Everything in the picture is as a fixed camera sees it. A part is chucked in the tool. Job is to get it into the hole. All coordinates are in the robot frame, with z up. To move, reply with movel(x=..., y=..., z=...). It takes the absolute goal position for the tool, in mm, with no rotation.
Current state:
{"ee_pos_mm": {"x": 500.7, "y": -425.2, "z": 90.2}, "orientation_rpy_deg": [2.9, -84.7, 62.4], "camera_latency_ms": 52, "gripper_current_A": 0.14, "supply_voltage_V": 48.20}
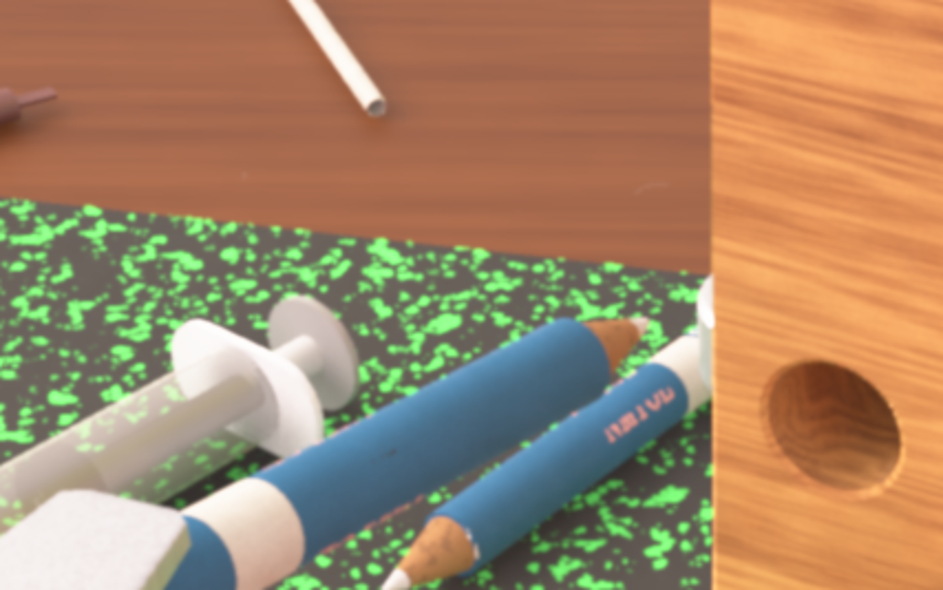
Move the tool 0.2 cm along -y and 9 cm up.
movel(x=500.7, y=-427.2, z=180.2)
